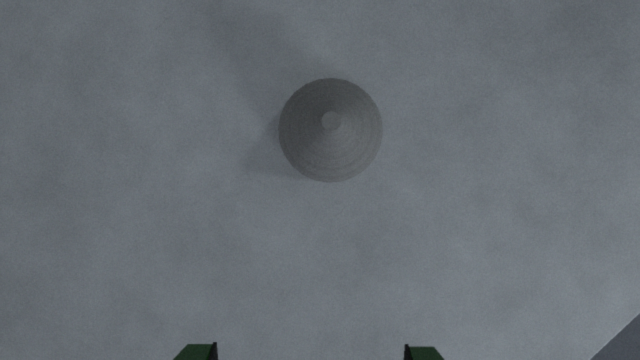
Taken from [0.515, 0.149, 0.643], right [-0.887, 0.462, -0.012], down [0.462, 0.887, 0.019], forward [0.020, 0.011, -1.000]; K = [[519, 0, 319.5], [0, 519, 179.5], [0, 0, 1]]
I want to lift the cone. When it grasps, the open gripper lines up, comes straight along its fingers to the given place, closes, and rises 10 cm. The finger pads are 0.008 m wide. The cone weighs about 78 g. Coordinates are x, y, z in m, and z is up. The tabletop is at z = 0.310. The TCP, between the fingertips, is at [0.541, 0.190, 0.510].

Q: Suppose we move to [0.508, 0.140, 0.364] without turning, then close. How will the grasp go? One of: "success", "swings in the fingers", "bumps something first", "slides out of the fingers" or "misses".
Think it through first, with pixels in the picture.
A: Open fingertips: [284, 149] and [374, 149]
Their height above the table: 0.054 m
Way in: clear.
Between the pads: nothing. They close 0.003 m short of it.
Answer: misses

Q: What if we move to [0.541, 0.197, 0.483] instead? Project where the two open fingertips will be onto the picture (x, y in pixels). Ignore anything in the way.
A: [247, 345] and [401, 346]

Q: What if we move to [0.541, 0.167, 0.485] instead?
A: [200, 260] and [357, 262]
